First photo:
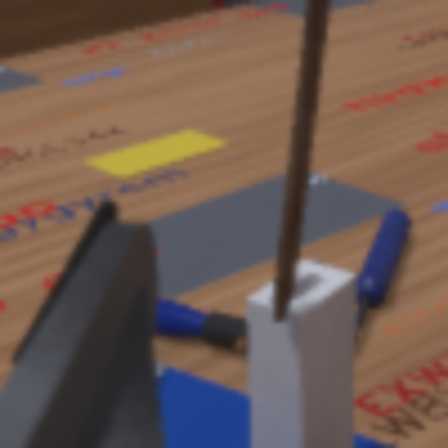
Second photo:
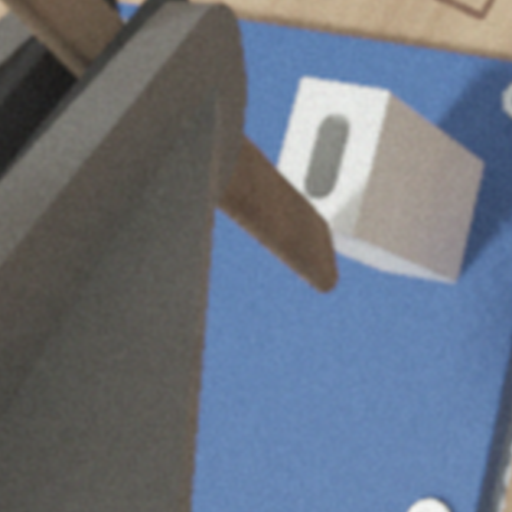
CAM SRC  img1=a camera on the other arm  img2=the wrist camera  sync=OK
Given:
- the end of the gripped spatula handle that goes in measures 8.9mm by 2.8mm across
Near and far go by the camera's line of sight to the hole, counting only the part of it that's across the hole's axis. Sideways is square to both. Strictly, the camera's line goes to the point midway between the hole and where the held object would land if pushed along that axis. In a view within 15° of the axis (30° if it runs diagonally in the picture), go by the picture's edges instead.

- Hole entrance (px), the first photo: (302,286)
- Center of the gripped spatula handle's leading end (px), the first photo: (281,315)
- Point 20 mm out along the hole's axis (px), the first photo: (301,176)
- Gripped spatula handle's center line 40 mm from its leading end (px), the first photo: (310,72)
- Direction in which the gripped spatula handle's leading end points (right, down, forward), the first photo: [-0.14, 0.94, 0.31]
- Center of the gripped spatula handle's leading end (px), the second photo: (329,261)
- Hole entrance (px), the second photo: (327,155)
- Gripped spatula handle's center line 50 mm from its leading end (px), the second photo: (190,131)
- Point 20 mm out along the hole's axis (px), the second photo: (261,118)
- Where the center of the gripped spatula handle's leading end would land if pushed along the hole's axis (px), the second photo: (332,262)
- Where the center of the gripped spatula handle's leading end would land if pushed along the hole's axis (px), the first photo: (281,321)

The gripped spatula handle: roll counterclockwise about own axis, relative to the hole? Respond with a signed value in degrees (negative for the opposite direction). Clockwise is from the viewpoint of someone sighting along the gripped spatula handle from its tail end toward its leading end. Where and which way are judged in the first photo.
25

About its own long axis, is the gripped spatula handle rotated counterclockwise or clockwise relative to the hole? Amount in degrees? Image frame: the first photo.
Counterclockwise, 25°

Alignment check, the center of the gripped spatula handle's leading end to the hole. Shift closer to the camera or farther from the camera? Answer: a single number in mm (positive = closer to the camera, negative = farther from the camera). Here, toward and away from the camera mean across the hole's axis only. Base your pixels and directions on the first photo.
-12

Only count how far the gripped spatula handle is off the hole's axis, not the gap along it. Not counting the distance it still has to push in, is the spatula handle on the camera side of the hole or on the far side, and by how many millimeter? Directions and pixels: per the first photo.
On the camera side, 12 mm.

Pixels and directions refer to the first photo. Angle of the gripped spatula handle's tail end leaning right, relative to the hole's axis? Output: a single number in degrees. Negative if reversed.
7

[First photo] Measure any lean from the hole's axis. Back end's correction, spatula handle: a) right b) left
b

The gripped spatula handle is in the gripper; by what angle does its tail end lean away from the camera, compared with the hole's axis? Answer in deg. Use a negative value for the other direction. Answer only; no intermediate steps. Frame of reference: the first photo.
2

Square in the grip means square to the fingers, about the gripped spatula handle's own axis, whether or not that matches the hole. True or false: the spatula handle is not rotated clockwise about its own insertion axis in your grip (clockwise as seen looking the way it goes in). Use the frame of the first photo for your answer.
True

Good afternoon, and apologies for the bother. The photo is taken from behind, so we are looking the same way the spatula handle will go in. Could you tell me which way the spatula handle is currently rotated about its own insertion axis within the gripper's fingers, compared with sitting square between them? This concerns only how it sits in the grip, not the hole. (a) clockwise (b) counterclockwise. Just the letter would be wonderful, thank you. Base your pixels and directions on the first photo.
b
